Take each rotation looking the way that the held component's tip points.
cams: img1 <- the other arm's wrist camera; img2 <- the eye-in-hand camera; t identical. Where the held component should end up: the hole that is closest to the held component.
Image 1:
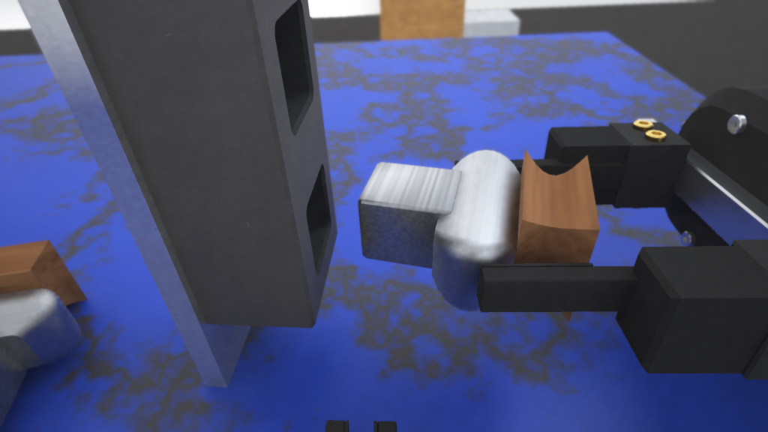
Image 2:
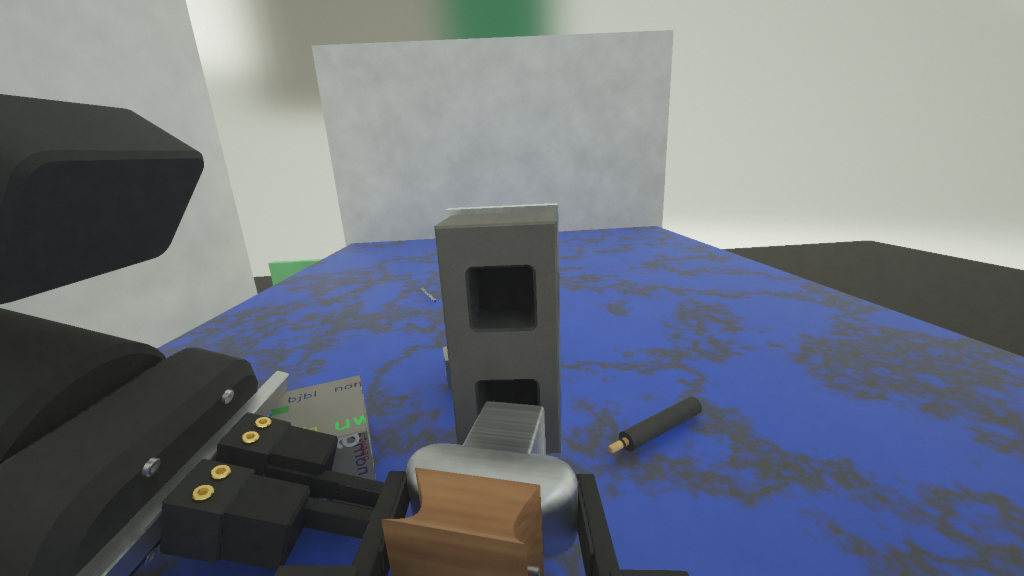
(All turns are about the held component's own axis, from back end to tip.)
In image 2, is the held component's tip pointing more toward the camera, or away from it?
away
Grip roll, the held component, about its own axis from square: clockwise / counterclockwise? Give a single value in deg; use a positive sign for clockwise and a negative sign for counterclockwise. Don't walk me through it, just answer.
-5
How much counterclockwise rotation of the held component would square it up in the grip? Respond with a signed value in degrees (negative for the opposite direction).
-5
